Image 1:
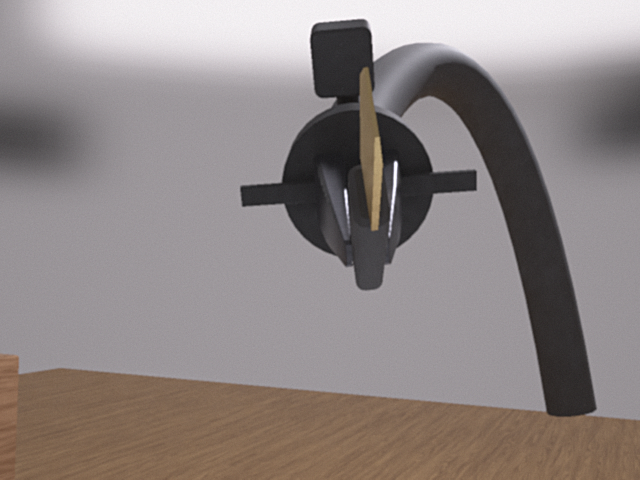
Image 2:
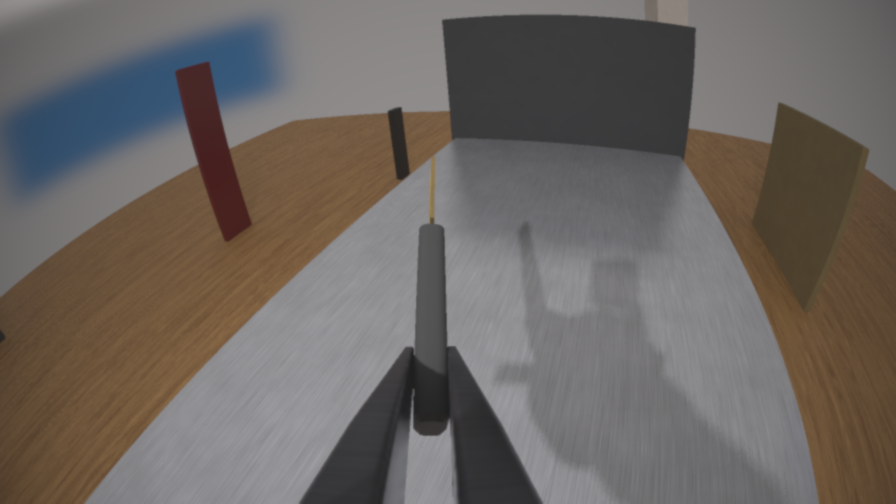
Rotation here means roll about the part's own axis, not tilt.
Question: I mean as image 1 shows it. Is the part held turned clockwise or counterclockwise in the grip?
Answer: Counterclockwise
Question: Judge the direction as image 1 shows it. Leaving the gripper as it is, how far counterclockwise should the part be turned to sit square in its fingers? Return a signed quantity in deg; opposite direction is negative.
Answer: -4
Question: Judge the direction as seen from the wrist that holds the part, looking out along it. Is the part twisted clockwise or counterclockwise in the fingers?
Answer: Clockwise
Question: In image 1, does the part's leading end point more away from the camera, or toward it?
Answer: Toward
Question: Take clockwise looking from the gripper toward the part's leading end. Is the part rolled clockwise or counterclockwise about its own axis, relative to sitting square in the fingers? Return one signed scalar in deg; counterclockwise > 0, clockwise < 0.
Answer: -4
